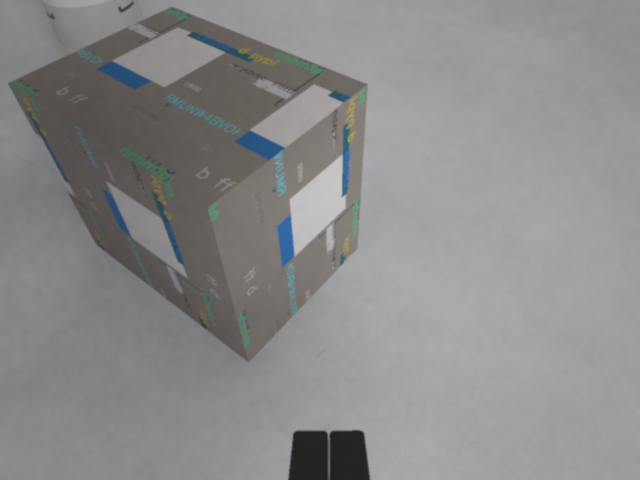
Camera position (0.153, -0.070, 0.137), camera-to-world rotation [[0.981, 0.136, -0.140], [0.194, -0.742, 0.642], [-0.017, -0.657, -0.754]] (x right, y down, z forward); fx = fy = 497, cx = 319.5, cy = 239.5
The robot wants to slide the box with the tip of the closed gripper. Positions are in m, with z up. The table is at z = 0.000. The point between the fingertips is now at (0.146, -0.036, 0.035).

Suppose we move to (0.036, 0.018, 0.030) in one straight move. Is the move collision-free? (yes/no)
yes
